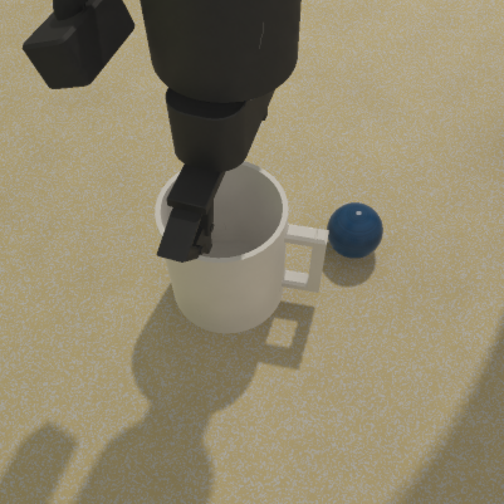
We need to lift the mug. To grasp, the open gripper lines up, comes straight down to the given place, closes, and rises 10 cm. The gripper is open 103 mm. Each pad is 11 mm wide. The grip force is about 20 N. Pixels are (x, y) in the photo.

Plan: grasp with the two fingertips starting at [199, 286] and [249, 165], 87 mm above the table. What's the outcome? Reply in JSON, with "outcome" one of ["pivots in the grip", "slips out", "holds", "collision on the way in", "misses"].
{"outcome": "holds"}
